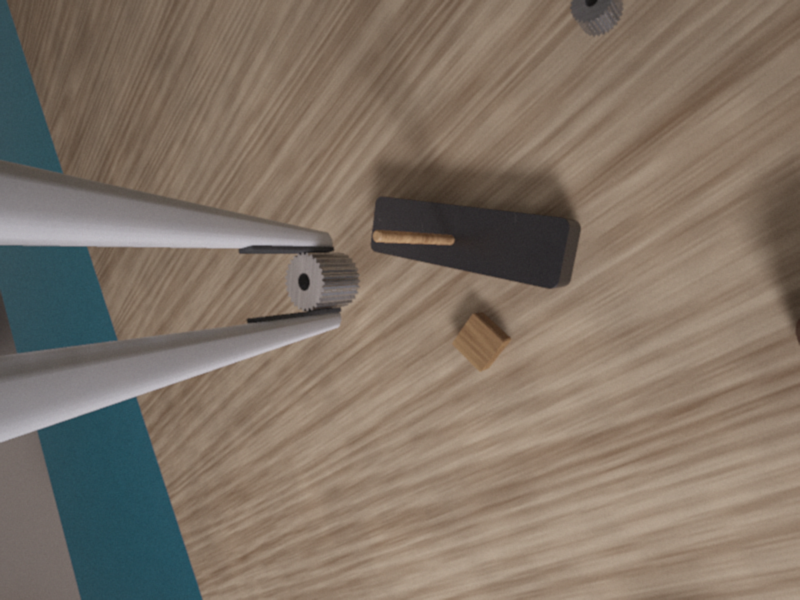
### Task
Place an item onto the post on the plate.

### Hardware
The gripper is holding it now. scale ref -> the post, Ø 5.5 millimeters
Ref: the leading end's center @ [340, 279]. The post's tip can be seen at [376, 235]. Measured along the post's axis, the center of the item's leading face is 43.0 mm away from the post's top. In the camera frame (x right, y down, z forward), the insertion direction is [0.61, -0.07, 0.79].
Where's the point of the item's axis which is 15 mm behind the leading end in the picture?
[308, 281]
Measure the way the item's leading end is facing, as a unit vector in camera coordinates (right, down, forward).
[0.61, -0.07, 0.79]
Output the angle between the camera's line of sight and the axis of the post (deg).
41°
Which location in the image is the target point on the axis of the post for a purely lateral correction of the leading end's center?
[302, 231]
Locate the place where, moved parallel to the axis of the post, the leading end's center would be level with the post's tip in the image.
[411, 275]
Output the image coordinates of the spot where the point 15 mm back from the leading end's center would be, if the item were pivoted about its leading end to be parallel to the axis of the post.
[308, 281]
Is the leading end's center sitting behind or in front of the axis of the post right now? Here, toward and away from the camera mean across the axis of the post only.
in front
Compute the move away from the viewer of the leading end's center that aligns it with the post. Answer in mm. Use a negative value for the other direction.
20
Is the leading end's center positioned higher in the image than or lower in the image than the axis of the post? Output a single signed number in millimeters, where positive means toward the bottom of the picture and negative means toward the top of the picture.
18
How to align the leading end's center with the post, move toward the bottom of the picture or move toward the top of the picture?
up
